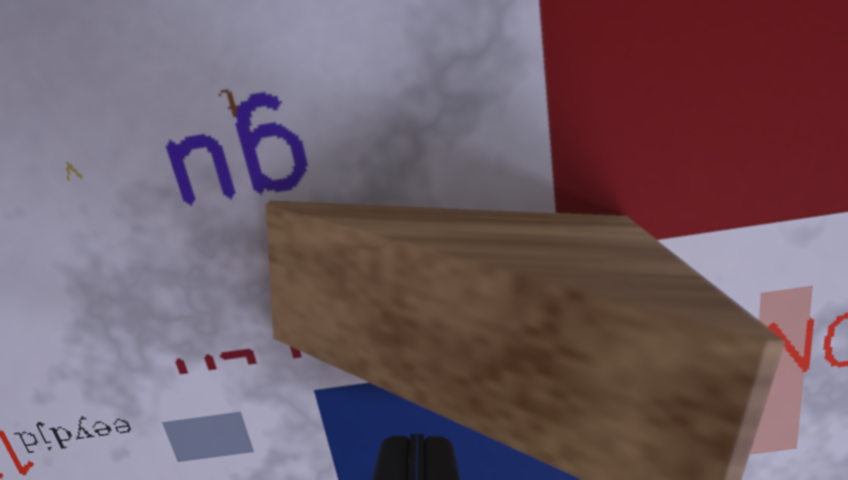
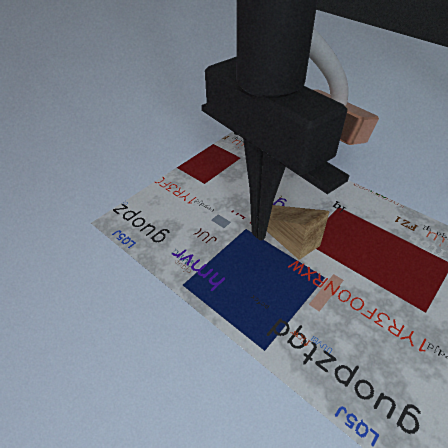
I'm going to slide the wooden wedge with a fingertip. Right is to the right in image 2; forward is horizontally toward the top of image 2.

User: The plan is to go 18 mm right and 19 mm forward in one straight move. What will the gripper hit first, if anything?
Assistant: The wooden wedge
